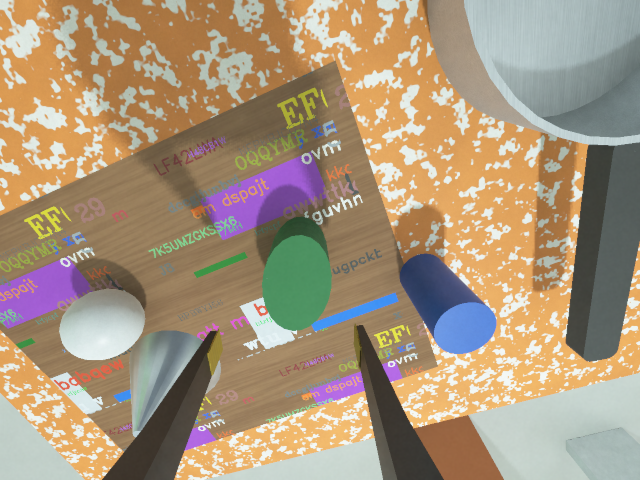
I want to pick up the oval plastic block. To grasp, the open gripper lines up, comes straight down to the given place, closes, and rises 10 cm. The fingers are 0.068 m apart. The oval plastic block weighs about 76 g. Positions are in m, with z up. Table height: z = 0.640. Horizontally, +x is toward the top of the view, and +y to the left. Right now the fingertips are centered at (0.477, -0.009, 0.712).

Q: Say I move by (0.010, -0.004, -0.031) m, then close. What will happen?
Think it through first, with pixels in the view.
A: Open fingertips: (241, 291) and (354, 287)
Their height above the table: 0.042 m
Way in: clear.
Between the pads: nothing. They close 0.004 m short of it.
Answer: The fingers miss it, and close on air.

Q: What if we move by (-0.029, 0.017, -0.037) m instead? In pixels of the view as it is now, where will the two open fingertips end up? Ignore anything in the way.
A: (216, 337) and (318, 333)
